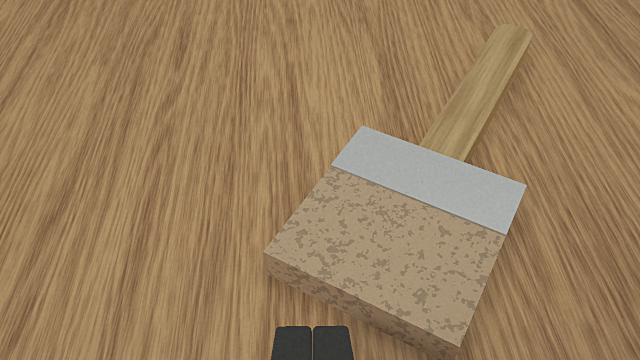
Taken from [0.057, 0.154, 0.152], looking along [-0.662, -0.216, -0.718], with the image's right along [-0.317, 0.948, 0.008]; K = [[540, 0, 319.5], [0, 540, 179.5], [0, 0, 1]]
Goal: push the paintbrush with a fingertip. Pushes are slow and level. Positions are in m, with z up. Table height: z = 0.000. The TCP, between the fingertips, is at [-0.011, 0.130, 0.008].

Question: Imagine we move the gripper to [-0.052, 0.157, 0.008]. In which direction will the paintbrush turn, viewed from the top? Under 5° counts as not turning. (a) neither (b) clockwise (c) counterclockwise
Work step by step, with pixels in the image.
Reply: The push goes from [312, 354] to [431, 264].
In the image, it goes mostly right.
The center of mass is at [432, 174].
The push's line passes below the center of mass.
Pushing right, below the center of mass, turns it counterclockwise.
Answer: c

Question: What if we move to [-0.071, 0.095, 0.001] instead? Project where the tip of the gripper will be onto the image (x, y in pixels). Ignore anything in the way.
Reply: [276, 192]
